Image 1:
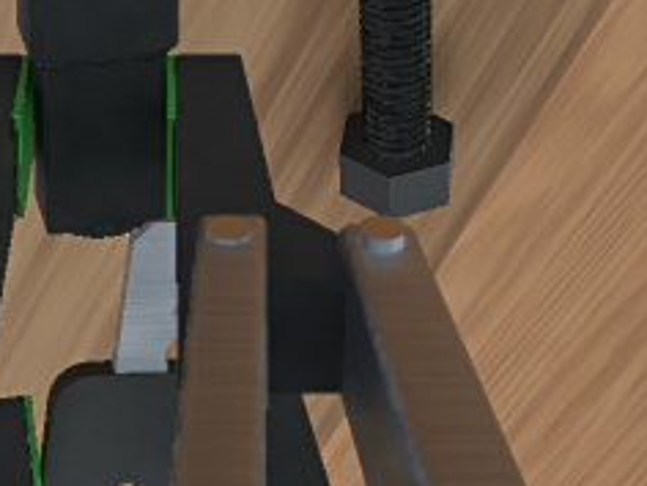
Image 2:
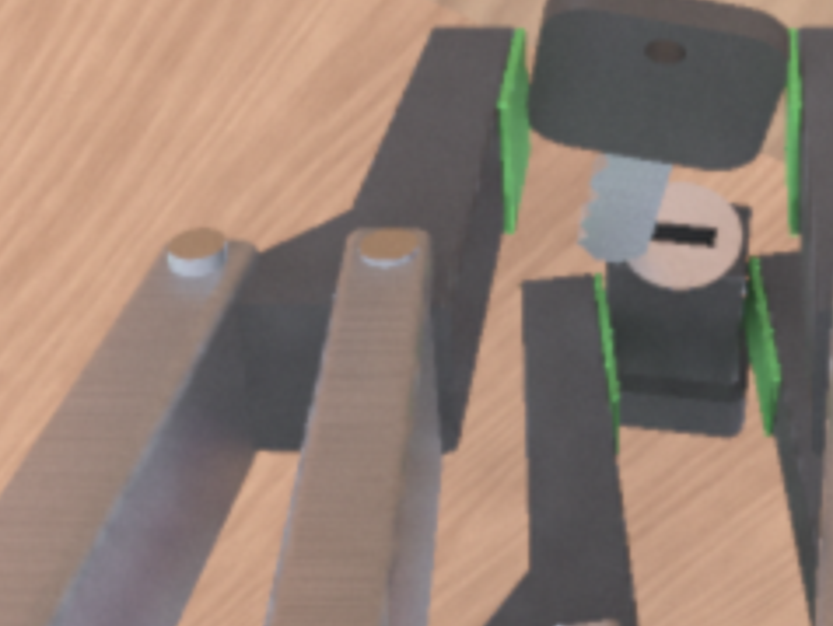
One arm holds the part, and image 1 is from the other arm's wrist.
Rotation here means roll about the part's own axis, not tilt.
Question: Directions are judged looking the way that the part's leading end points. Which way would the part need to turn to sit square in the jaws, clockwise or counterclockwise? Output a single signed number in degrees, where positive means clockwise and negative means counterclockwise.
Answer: -5
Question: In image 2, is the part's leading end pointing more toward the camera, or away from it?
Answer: Away
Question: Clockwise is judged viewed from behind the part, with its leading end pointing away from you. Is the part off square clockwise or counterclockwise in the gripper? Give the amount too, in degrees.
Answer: 5° clockwise
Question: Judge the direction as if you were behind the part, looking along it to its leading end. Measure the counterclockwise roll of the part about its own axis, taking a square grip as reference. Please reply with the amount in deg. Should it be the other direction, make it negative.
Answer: -5
